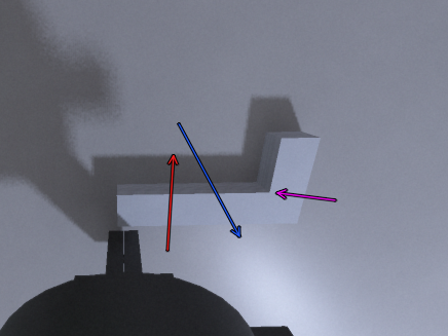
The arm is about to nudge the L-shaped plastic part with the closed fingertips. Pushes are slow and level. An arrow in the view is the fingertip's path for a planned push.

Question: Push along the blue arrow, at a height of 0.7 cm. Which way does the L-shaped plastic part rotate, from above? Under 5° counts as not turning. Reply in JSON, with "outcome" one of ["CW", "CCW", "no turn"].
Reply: {"outcome": "CCW"}
